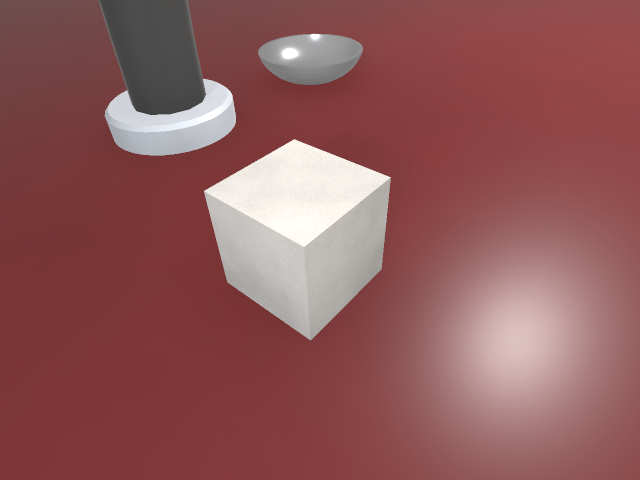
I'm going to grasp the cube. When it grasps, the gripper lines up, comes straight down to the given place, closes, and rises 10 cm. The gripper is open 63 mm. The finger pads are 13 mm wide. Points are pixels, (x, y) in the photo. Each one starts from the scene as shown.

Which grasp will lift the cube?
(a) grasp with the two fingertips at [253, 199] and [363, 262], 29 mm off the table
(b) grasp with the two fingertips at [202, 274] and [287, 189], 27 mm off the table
(a)

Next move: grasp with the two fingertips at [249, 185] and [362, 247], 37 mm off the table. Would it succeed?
Yes.

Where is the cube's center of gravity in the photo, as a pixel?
[302, 234]

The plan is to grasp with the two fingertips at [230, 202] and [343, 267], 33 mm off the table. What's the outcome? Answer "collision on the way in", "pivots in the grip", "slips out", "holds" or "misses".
holds

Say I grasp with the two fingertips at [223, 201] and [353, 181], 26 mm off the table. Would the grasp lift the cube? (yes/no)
no

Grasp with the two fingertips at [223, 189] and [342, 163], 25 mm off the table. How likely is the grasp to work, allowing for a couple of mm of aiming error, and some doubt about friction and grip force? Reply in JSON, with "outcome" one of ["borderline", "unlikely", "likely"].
{"outcome": "unlikely"}

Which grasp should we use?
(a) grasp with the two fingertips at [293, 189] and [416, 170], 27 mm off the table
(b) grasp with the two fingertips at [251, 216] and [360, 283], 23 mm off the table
(b)

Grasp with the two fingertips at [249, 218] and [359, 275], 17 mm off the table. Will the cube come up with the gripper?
Yes.

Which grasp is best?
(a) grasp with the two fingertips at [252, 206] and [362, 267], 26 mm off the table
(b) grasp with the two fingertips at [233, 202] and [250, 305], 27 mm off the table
(a)
